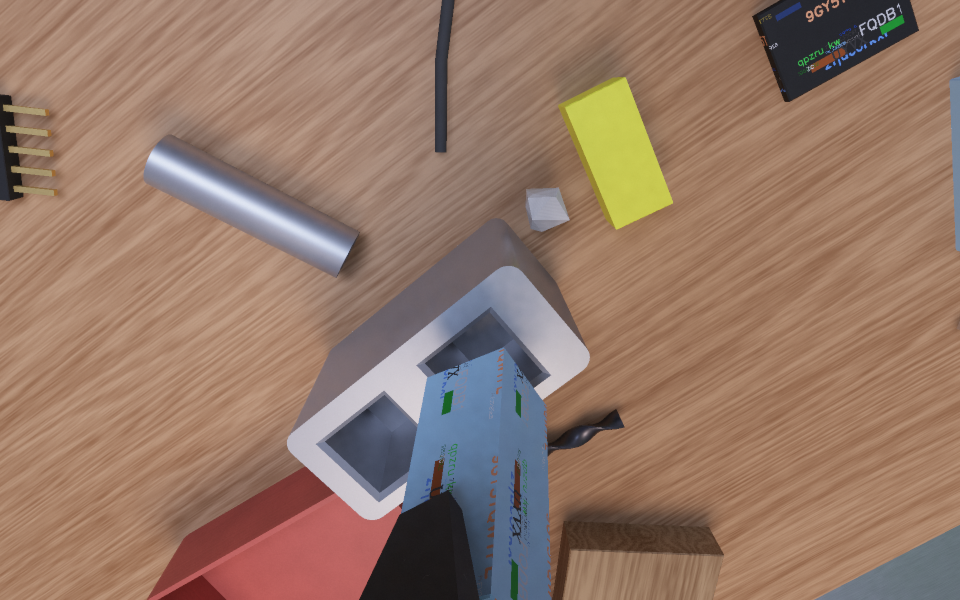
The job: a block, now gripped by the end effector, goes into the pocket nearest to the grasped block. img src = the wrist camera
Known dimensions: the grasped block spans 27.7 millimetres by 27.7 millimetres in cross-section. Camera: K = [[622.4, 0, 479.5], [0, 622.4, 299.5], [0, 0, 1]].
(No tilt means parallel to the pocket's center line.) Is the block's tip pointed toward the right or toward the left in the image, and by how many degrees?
Toward the right, 6.5°
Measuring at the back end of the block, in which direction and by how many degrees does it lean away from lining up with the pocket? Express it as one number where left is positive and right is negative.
+6.5°
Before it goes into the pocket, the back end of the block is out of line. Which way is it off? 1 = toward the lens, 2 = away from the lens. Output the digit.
2
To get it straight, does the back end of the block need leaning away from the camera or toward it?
Toward the camera
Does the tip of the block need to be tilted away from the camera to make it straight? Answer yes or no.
yes
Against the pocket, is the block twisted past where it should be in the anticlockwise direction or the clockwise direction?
clockwise
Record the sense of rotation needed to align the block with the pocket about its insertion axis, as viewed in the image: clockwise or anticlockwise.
anticlockwise
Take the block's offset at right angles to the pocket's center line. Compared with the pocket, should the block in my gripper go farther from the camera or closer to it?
It should go farther from the camera.
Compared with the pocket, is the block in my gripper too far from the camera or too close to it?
It's too close to the camera.
